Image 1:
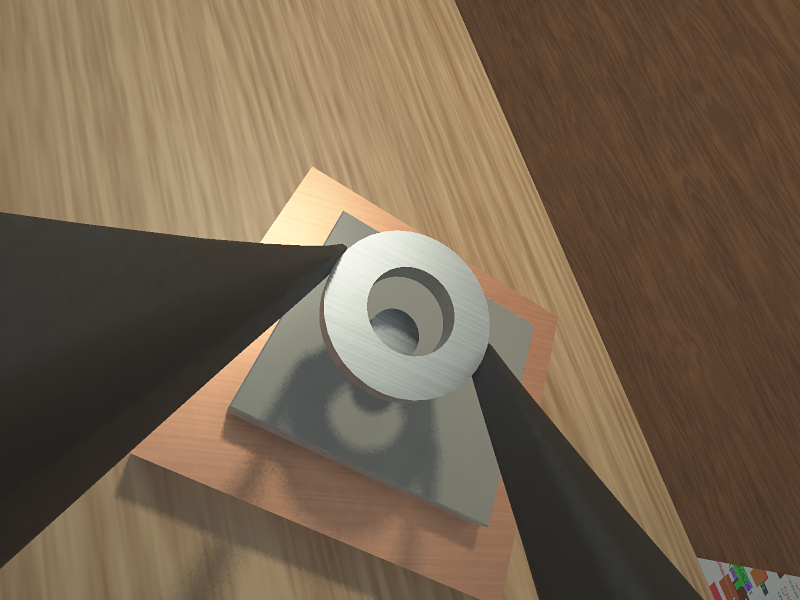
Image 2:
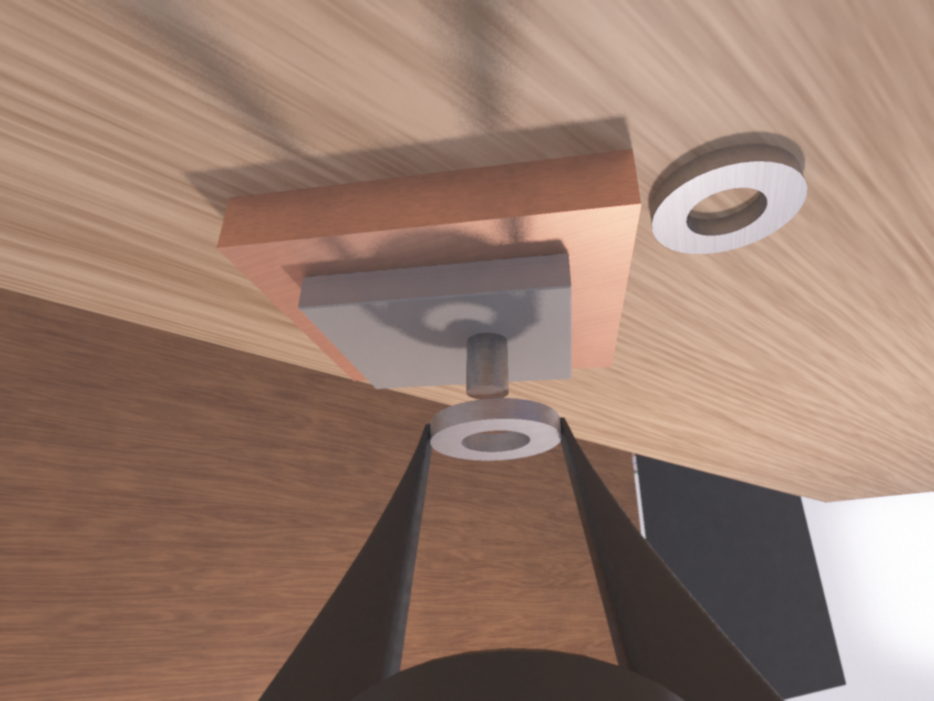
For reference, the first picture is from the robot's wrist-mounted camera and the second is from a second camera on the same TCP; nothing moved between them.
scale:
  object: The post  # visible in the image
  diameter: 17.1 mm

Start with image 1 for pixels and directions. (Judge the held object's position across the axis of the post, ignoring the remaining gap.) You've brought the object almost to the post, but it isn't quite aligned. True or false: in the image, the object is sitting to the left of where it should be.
True

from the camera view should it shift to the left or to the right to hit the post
to the right

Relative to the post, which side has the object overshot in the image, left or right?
Left

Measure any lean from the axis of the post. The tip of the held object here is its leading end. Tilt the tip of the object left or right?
Left

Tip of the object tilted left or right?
Right

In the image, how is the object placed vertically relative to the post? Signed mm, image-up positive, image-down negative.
+1.1 mm

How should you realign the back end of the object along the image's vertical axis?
Tilt it up
